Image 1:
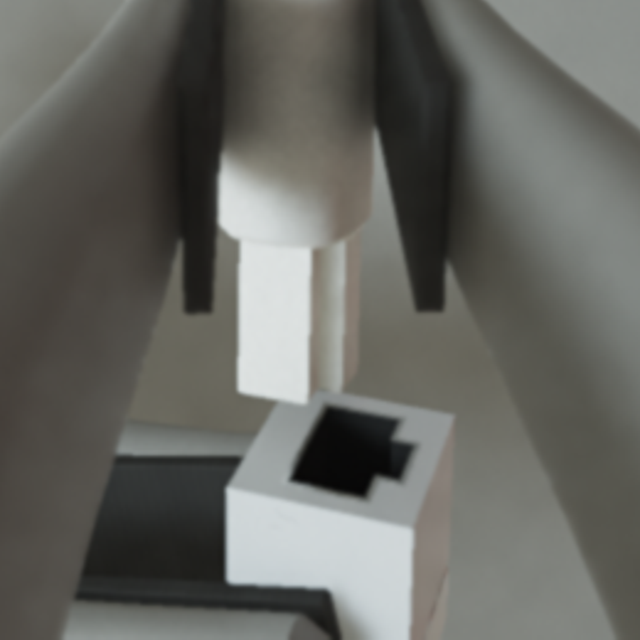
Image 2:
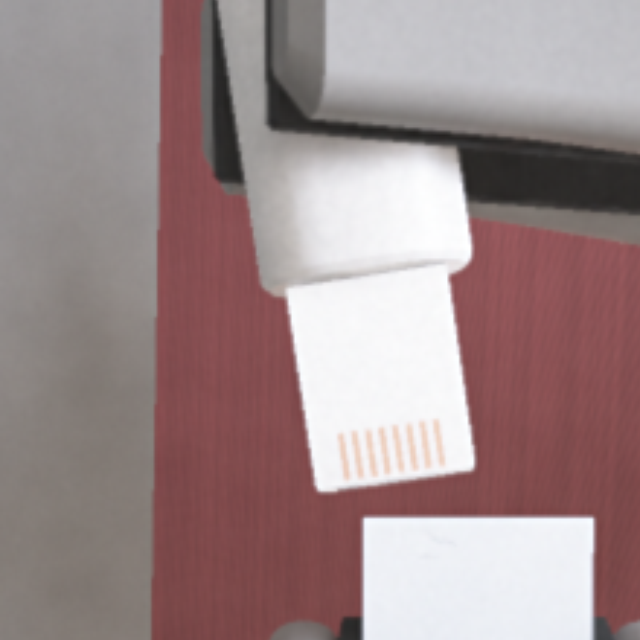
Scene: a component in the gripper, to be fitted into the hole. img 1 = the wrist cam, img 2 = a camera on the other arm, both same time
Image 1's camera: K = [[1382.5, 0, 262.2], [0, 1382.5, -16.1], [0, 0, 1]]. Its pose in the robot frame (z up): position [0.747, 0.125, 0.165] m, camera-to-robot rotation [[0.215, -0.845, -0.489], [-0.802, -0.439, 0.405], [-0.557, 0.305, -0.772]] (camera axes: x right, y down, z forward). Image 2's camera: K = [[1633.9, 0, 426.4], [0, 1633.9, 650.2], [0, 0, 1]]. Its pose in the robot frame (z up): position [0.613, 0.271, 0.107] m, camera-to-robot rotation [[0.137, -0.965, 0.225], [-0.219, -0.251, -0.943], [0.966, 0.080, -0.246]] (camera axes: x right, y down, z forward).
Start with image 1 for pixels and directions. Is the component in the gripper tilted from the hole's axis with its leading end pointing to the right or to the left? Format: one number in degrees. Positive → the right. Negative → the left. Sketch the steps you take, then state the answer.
Leading end at [294, 374]
30 mm back along its center line: [300, 64]
If it were straight, that would be at [294, 78]
The difference has a component of 4.2 px to the right
At about 11.1 px/mm, that's 4.2 / 11.1 = 0.4 mm
Its back end leans asin(0.4 / 30) = 1° that way, so its leading end points to the left
Final answer: -1
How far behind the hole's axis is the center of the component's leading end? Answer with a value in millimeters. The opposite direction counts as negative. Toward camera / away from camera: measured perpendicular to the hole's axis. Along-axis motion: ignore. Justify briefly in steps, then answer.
Image 1: leading end at [294, 374], hole at [345, 450]
Image 2: leading end at [398, 481], hole at [474, 520]
Let g be the gap along the axis, d the offset away from image 1's camera, and s the offset to the right in image 1
s ≈ -4.8 mm
In image 1 it looks 6.6 mm out along the axis: 0.81 g + 0.58 d + 0.01 s = 6.6
In image 2 it looks -5.7 mm across the axis (right is positive): -0.95 d - 0.32 s = -5.7
Solving: g = 2.8 mm, d = 7.6 mm
Final answer: 7.6
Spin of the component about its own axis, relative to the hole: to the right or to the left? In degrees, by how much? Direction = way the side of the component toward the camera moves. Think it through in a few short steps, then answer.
Across its leading end, its midline runs from [250, 366] to [338, 382]
Matched to the hole, that would run from [250, 367] to [338, 381]
So it's rolled about 2° to the left
Final answer: left, 2 deg
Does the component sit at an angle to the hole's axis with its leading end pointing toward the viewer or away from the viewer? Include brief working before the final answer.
If it were straight, the component would be seen about 57° from end-on
It's seen about 66° from end-on
Its back end leans 66 - 57 = 9° away from the viewer, so its leading end points toward the viewer
Final answer: toward
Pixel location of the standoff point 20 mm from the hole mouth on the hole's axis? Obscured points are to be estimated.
[348, 249]
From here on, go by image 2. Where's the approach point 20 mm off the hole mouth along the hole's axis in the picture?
[475, 263]
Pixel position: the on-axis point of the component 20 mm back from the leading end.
[357, 210]
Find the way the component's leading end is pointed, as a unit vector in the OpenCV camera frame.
[0.15, 0.99, 0.09]
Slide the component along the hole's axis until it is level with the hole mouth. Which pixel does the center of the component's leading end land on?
[398, 518]
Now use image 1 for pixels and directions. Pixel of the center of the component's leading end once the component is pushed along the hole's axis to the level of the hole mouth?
[293, 399]
